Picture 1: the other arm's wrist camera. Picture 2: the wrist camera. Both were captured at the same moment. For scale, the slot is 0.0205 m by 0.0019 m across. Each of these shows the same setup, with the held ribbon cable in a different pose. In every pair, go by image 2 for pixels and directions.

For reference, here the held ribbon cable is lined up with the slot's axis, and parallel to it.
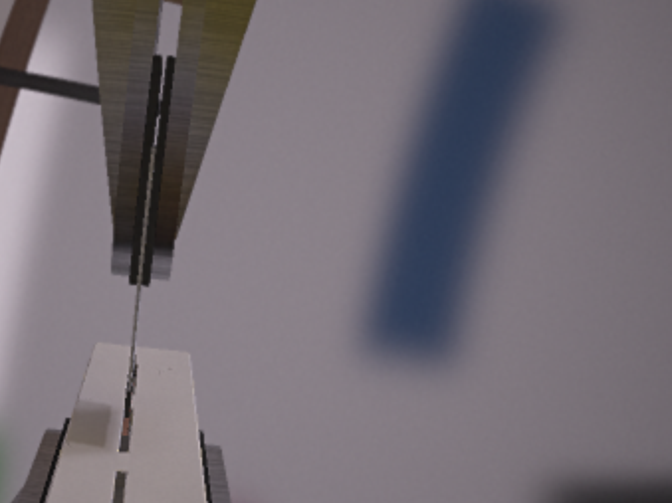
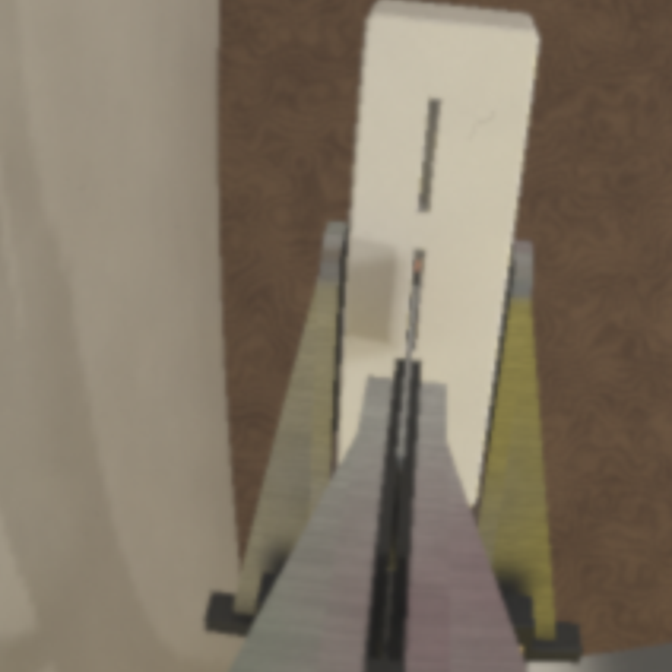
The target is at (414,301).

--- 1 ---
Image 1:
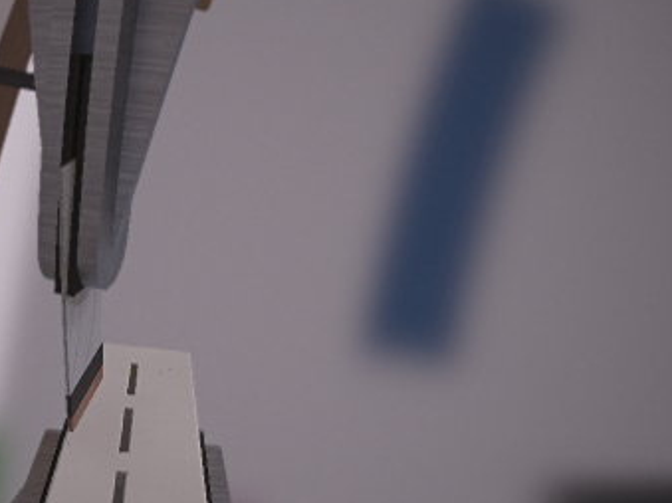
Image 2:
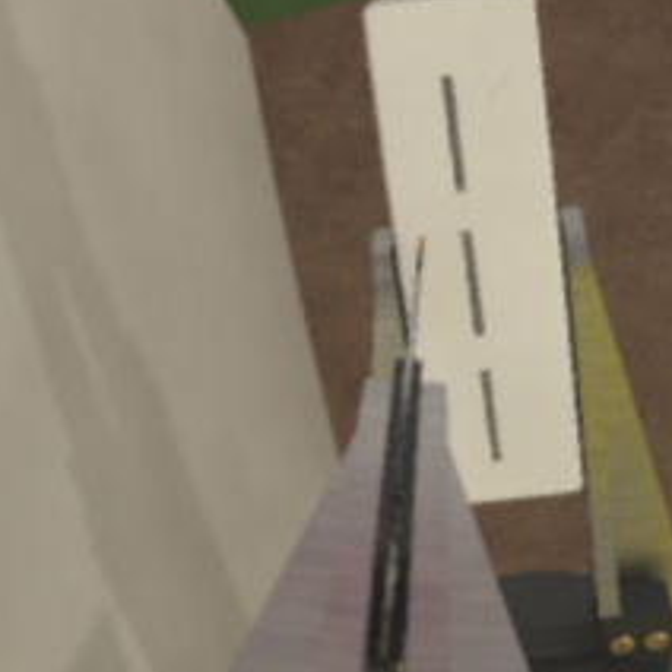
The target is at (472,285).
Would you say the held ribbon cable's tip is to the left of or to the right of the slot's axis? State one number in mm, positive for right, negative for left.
-10
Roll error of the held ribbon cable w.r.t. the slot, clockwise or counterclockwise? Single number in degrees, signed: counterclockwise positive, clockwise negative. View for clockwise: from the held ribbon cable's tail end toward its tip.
-13.1
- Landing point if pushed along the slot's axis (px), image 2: (418,274)
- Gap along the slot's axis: 4 mm

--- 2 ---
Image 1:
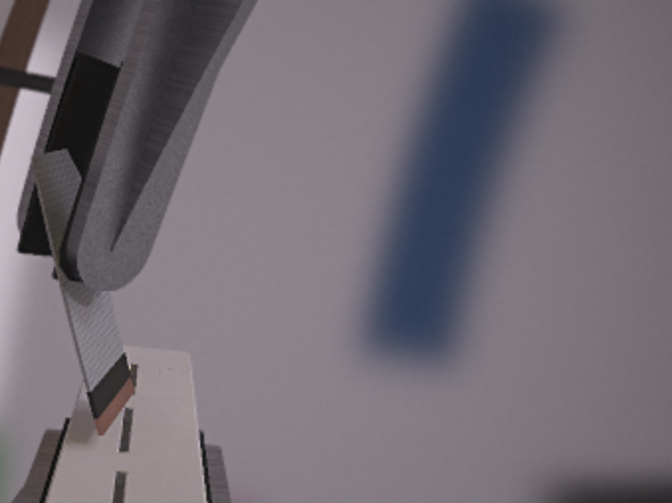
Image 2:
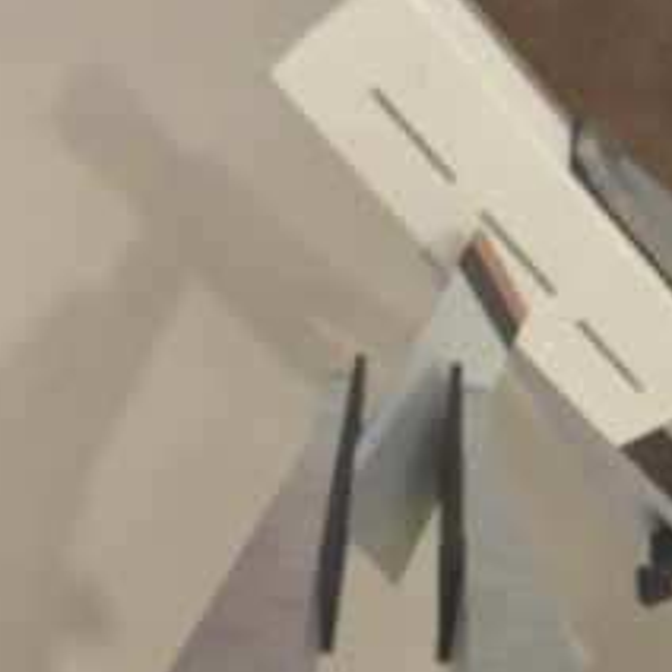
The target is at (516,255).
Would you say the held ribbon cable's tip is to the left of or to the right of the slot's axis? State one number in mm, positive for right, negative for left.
-2
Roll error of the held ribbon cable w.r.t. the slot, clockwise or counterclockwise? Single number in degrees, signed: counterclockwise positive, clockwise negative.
-16.7
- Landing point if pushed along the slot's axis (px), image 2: (506,260)
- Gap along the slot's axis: 3 mm

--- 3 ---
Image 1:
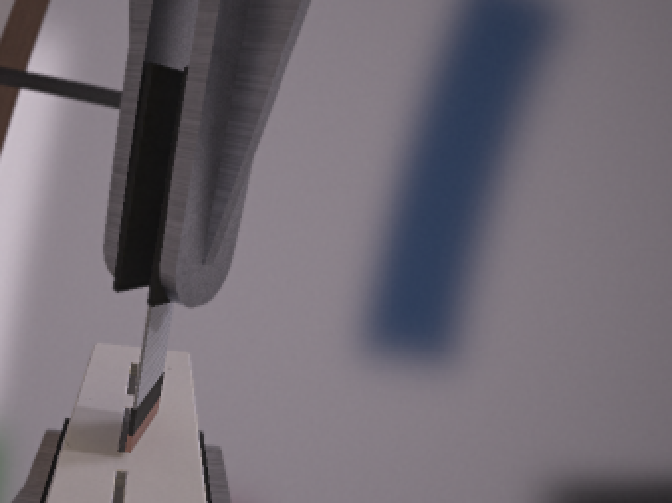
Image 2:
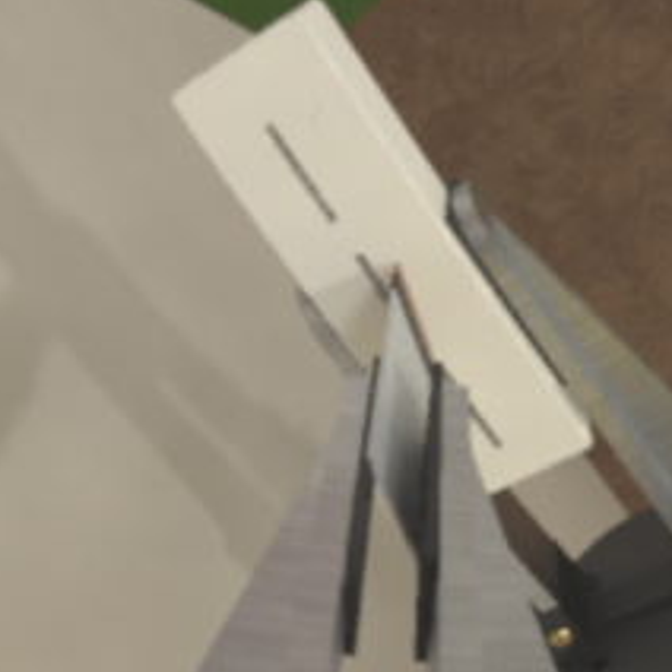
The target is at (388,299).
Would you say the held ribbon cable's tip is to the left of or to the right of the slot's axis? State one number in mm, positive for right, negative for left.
5
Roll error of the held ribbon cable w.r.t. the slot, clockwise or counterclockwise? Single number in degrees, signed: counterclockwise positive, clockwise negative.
-15.4
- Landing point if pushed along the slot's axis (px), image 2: (414,306)
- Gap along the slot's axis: 2 mm
